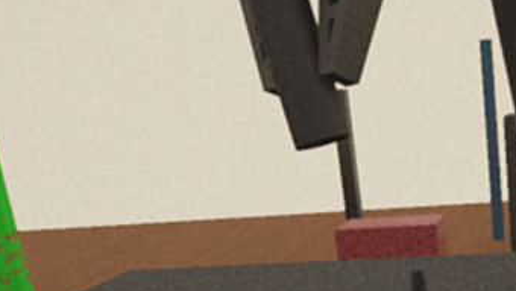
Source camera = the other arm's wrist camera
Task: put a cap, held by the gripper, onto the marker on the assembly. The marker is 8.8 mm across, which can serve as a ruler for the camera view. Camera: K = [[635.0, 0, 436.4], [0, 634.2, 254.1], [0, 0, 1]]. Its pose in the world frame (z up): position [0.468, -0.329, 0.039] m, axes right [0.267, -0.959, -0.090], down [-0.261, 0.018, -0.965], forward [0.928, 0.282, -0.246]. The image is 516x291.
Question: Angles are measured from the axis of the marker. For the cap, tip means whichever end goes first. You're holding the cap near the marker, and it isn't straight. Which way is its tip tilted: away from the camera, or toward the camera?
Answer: toward
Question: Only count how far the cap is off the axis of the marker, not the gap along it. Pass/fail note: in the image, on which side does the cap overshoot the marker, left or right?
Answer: Left
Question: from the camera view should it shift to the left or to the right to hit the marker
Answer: to the right
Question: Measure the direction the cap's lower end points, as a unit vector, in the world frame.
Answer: [-0.08, -0.22, -0.97]
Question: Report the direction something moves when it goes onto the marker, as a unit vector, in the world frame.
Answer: [0.00, 0.00, -1.00]
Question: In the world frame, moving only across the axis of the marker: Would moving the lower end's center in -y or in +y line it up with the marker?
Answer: -y
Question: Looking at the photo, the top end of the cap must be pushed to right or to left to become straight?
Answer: right
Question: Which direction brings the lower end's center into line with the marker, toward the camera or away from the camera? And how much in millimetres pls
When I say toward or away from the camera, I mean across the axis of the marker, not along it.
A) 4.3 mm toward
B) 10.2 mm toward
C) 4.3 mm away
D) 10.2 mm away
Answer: B
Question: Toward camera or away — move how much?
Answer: 10.2 mm toward the camera.
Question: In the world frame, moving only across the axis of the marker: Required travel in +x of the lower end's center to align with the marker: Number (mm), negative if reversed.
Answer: -2.7
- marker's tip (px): [417, 270]
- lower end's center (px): [323, 143]
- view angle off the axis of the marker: 75°
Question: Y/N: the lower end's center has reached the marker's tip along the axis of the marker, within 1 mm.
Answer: no
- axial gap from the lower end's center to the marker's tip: 29.2 mm
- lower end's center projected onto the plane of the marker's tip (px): [340, 267]
